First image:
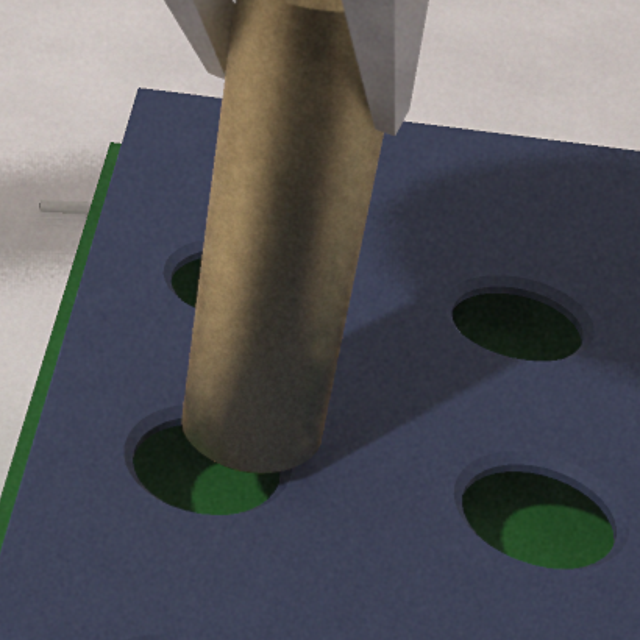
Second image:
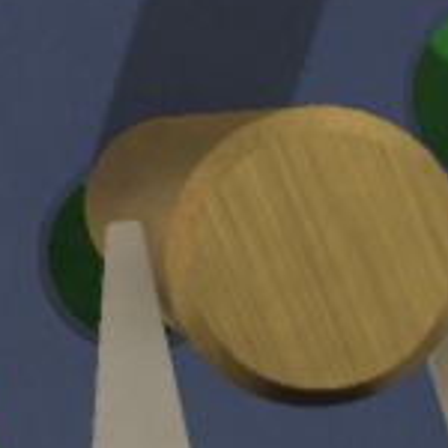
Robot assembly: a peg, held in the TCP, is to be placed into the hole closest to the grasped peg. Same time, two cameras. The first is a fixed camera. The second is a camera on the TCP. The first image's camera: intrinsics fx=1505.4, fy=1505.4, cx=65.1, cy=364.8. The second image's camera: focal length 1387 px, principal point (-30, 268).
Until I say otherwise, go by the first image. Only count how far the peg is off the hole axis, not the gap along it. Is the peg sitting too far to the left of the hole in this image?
No
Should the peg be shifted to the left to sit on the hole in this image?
Yes
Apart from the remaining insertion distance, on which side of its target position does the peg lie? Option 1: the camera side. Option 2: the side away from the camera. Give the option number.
2
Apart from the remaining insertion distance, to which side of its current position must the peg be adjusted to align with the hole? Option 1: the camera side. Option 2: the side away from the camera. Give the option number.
1
